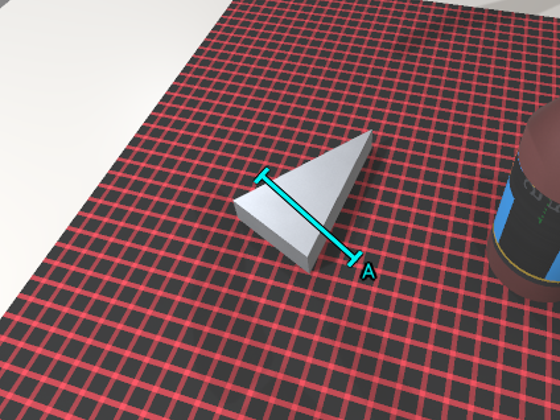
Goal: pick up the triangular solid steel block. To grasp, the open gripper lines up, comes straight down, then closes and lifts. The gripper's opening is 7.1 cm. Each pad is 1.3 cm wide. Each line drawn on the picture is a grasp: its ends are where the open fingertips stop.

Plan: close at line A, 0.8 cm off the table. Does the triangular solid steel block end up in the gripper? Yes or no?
Yes
